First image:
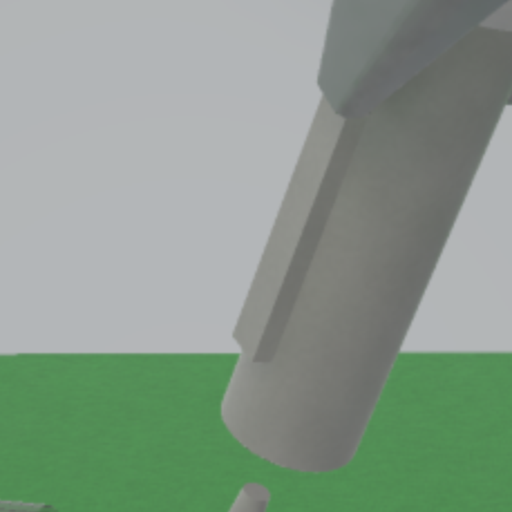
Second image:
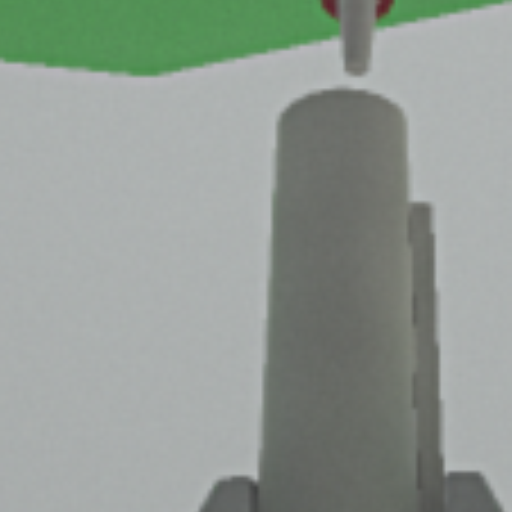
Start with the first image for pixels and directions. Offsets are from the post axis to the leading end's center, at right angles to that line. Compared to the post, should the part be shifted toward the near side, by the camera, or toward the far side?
Toward the near side, 2 mm.
